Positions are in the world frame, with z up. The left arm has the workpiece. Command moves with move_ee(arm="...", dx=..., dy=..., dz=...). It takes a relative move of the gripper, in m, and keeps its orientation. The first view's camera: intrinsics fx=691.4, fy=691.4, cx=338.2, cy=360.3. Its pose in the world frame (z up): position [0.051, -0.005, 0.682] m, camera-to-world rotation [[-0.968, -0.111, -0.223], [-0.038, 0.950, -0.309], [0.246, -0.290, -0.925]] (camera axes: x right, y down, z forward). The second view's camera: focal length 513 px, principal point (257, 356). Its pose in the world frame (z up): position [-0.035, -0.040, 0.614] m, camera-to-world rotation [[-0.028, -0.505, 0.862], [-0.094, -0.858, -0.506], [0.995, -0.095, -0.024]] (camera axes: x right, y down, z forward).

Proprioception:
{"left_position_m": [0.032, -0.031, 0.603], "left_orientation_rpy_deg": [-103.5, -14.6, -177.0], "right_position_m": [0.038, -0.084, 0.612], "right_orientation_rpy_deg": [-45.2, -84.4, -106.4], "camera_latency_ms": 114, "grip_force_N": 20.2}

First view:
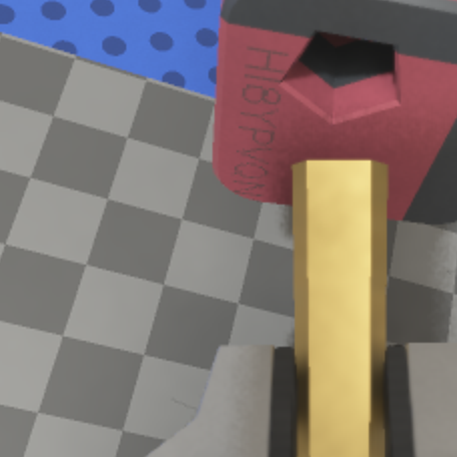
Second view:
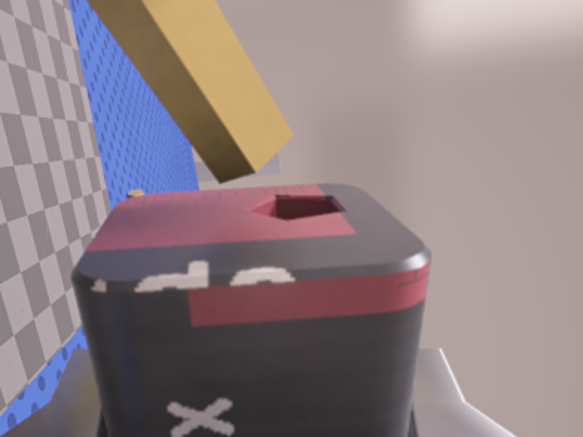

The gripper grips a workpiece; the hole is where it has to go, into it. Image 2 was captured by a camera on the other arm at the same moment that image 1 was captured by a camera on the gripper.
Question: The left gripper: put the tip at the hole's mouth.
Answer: move_ee(arm="left", dx=0.001, dy=-0.007, dz=0.005)
